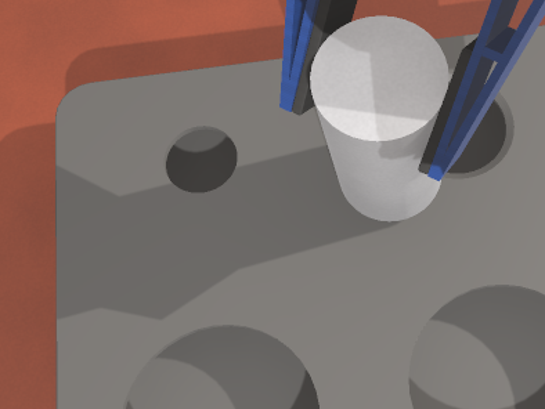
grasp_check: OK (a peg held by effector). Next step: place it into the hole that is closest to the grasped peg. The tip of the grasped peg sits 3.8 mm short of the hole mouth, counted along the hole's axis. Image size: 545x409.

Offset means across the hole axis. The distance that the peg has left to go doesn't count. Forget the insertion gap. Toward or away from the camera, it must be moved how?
Away from the camera
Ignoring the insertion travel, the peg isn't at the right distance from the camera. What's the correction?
Move it farther from the camera.
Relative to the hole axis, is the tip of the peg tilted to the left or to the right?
right
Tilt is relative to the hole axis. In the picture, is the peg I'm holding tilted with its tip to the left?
No
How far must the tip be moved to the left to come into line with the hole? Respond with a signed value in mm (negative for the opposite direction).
-16
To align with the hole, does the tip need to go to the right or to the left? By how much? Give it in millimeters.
right, 16 mm
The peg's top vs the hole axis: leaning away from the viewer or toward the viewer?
toward
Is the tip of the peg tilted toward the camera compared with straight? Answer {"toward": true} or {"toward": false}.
{"toward": false}
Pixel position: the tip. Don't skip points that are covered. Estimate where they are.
(390, 171)
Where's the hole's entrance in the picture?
(455, 124)
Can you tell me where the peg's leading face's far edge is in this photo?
(396, 124)
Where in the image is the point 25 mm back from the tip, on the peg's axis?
(386, 134)
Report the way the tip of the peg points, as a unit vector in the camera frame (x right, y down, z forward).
[0.04, 0.29, 0.96]
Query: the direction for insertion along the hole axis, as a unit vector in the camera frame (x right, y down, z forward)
[-0.01, 0.34, 0.94]
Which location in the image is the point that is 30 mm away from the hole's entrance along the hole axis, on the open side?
(466, 68)
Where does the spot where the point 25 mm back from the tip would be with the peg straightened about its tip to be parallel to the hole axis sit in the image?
(390, 130)
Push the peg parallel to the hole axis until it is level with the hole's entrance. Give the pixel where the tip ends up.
(390, 177)
